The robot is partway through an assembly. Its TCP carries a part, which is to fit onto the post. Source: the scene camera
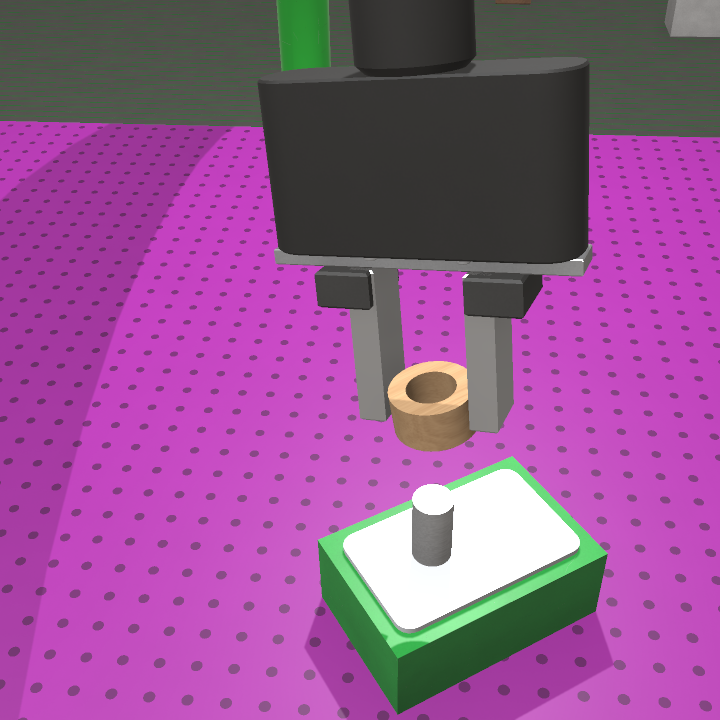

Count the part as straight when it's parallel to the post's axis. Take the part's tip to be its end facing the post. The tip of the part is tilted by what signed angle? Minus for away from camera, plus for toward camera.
+2°
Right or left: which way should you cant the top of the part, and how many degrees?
Right, 9 degrees
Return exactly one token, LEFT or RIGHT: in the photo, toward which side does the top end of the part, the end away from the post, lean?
LEFT
